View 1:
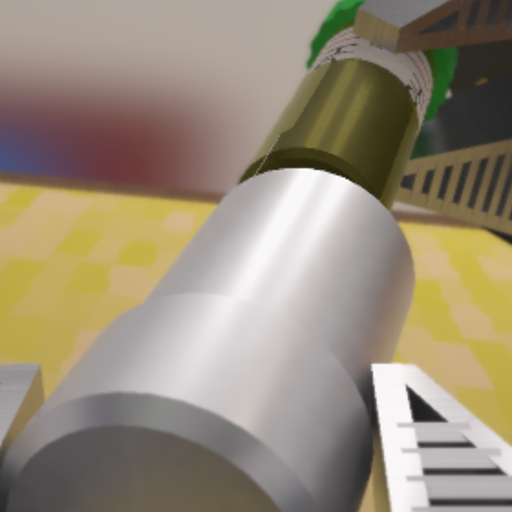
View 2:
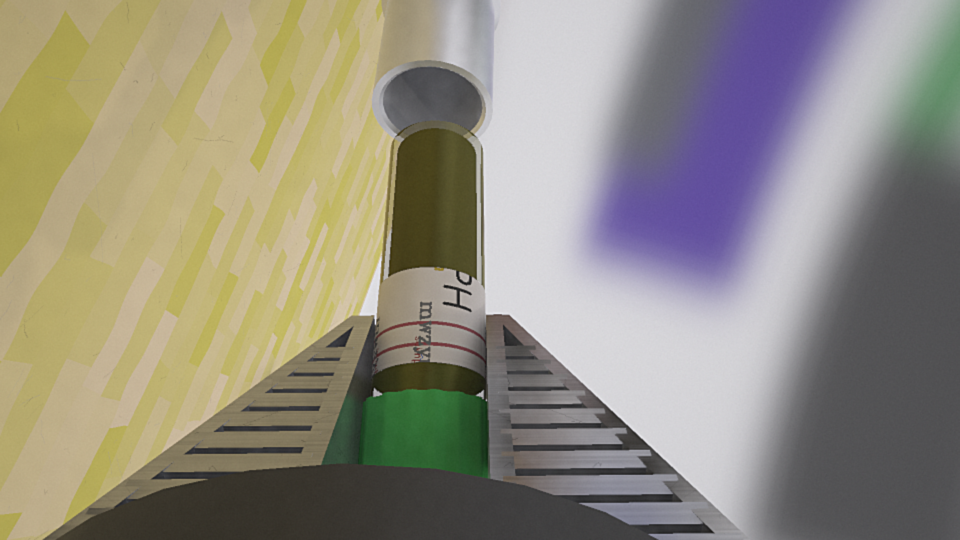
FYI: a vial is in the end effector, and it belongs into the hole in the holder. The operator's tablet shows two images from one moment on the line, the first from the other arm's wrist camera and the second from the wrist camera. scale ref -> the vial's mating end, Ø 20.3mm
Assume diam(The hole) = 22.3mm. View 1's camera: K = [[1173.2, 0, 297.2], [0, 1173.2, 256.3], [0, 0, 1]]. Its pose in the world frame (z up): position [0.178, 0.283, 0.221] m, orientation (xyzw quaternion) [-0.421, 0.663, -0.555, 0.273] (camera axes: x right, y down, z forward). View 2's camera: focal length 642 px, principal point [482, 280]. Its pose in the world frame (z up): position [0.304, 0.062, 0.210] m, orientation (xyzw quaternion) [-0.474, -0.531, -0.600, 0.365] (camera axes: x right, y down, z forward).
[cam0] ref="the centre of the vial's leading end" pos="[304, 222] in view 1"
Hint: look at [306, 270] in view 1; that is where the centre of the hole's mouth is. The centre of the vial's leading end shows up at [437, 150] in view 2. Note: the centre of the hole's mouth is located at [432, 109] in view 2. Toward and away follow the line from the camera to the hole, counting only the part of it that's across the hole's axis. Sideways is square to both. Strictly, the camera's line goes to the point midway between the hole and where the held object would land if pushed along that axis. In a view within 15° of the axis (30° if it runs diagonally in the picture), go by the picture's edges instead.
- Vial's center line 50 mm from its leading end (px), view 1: [368, 91]
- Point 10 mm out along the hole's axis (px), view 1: [323, 237]
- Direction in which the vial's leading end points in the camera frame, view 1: [-0.22, 0.46, -0.86]
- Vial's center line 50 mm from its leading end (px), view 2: [430, 361]
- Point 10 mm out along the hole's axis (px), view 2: [429, 142]
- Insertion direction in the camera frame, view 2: [0.02, -0.85, 0.52]
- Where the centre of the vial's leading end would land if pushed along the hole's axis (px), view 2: [439, 118]
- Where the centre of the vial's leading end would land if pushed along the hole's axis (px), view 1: [286, 254]

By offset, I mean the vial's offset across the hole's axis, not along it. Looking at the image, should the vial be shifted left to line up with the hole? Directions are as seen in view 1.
No

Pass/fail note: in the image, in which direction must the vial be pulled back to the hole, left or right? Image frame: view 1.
Right

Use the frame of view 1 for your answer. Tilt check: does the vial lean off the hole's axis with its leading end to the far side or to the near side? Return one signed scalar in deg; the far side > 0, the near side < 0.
1

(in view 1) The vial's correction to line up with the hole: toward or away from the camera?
Away

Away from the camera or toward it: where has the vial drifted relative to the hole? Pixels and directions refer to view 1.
Toward it

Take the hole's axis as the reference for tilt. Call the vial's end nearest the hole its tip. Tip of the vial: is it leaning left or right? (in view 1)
Right.
